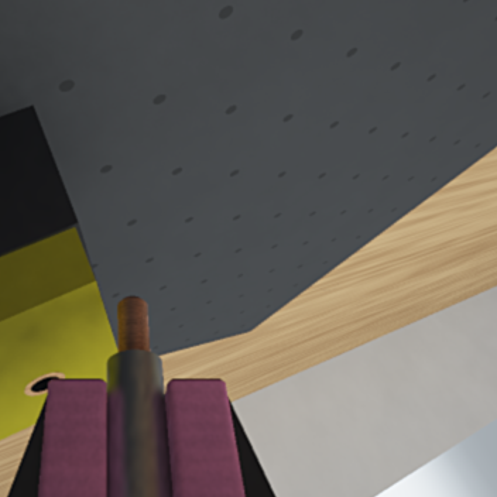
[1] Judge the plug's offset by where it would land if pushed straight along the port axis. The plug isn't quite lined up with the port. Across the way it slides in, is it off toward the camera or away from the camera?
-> toward
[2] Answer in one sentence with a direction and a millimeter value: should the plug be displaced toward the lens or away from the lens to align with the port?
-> It should be displaced 23.2 mm away from the lens.
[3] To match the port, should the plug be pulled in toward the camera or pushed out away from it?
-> Pushed out
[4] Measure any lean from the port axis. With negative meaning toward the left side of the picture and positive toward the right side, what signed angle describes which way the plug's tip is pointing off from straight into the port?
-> +20°
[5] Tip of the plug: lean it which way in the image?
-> Left
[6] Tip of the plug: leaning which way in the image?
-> Right
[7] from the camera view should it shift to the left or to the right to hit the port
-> to the left
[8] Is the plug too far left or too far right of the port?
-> right
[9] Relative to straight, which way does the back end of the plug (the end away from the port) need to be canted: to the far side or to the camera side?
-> Far side
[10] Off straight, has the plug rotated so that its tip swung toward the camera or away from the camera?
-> Away from the camera
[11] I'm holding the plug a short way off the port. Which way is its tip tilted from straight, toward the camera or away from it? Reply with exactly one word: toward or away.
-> away
